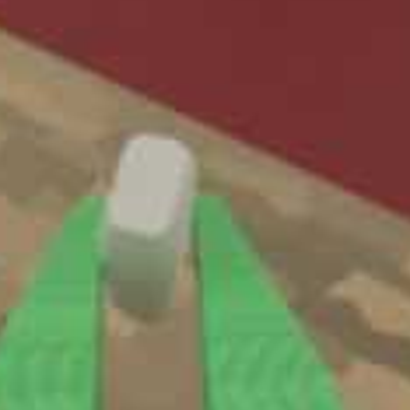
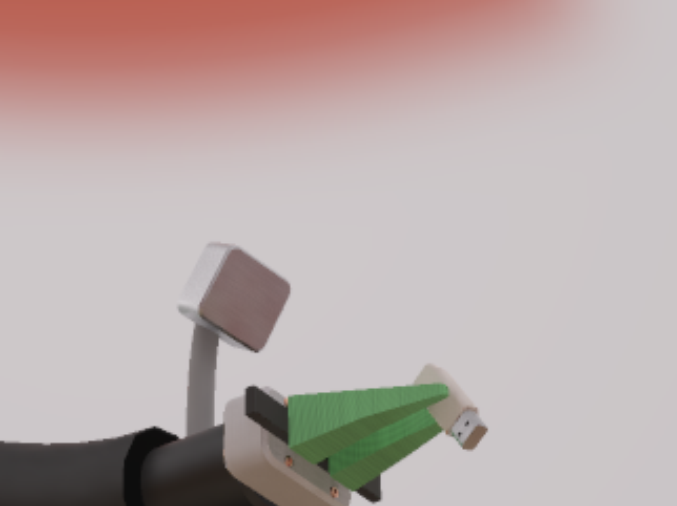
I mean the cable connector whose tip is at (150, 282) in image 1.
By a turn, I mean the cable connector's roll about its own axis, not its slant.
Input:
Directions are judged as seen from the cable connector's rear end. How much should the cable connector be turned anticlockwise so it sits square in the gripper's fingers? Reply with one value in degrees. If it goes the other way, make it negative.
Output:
16
